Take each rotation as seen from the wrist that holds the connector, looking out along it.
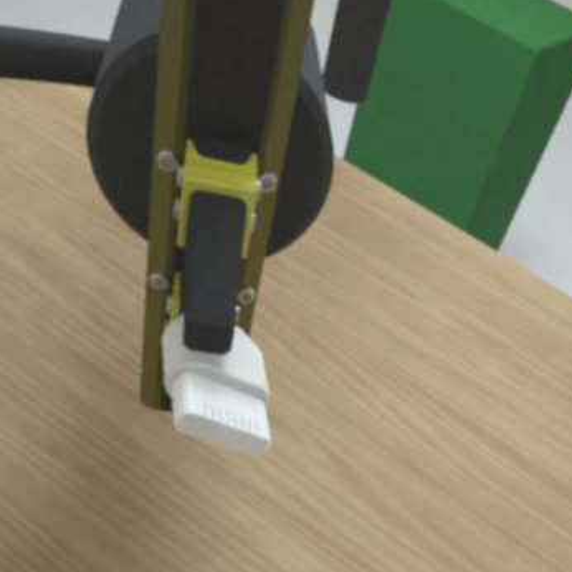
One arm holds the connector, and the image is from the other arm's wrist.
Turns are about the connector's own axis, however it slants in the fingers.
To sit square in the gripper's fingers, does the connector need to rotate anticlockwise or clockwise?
clockwise
